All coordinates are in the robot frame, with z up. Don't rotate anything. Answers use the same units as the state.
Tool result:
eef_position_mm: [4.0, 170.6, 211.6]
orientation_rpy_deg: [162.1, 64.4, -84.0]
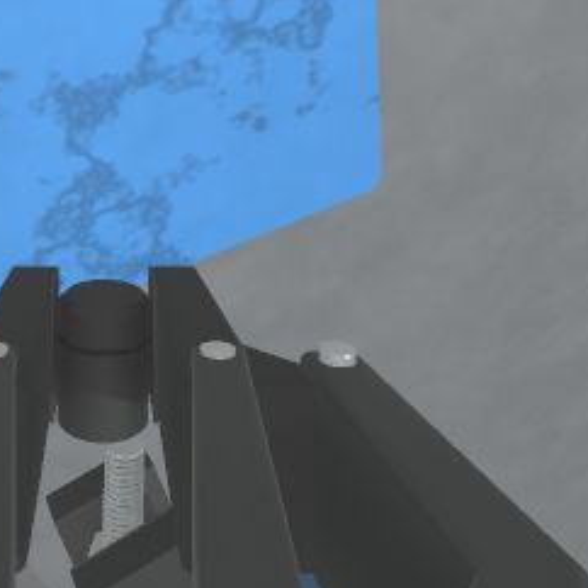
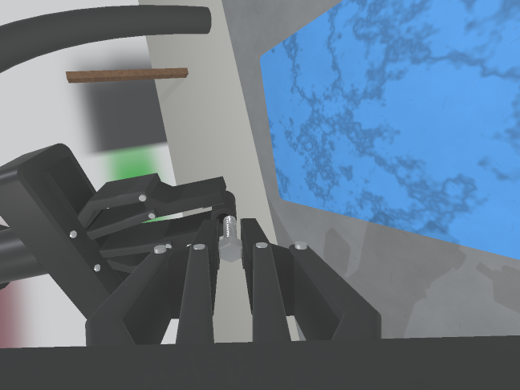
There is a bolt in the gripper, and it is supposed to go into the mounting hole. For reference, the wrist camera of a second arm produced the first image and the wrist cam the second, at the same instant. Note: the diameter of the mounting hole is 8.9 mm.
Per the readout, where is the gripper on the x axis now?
4.0

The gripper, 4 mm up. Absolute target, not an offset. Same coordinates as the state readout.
[4.0, 170.6, 215.6]
